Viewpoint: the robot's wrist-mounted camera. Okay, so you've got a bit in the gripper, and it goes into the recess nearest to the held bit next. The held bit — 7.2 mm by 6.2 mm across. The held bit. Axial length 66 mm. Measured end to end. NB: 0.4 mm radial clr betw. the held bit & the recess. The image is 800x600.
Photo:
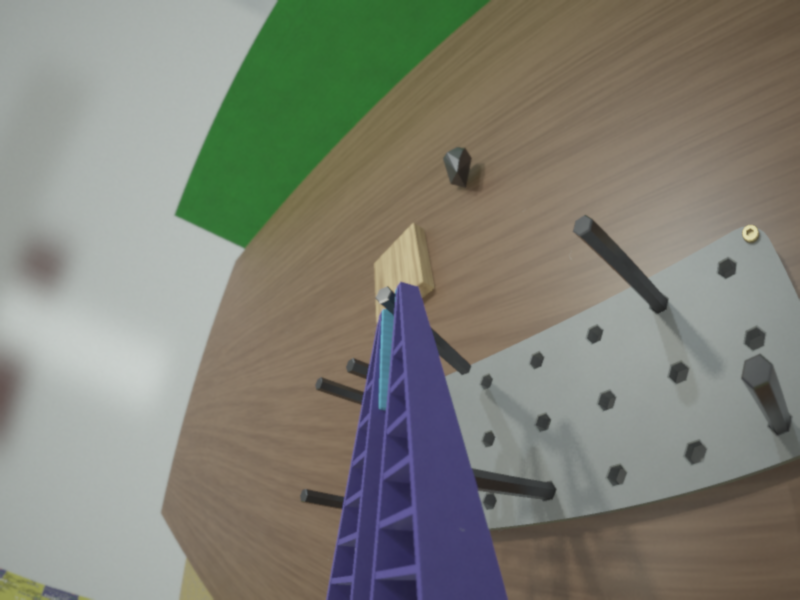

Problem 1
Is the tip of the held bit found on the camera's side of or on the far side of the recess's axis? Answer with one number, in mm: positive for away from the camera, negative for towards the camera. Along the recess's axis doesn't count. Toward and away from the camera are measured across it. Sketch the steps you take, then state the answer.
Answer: Tip at (465, 368), recess at (486, 381)
Gap along the axis ≈ 13.7 mm
Pushed straight in, it lands at (484, 377)
Its miss has a component of 2.9 px away from the camera
Scale that way ≈ 1.44 px/mm
Offset = 2.9 / 1.44 = 2.0 mm
So: 2.0

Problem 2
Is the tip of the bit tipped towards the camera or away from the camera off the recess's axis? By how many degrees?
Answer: Away, 15°

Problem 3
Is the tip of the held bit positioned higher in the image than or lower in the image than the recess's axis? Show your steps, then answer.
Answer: Tip at (465, 368), recess at (486, 381)
Gap along the axis ≈ 13.7 mm
Pushed straight in, it lands at (484, 377)
Its miss has a component of 3.9 px up in the image
Scale that way ≈ 2.1 px/mm
Offset = 3.9 / 2.1 = 1.9 mm
So: Higher

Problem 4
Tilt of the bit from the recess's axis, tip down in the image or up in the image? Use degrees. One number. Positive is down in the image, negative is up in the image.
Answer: 11

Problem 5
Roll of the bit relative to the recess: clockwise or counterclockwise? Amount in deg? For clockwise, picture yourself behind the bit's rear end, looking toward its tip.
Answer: Counterclockwise, 6°

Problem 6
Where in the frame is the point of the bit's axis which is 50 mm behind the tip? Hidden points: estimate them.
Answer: (407, 316)

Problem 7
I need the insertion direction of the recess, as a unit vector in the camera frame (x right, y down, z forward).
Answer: [0.79, 0.38, 0.49]

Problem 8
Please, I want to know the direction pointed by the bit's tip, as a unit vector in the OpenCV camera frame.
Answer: [0.55, 0.50, 0.67]
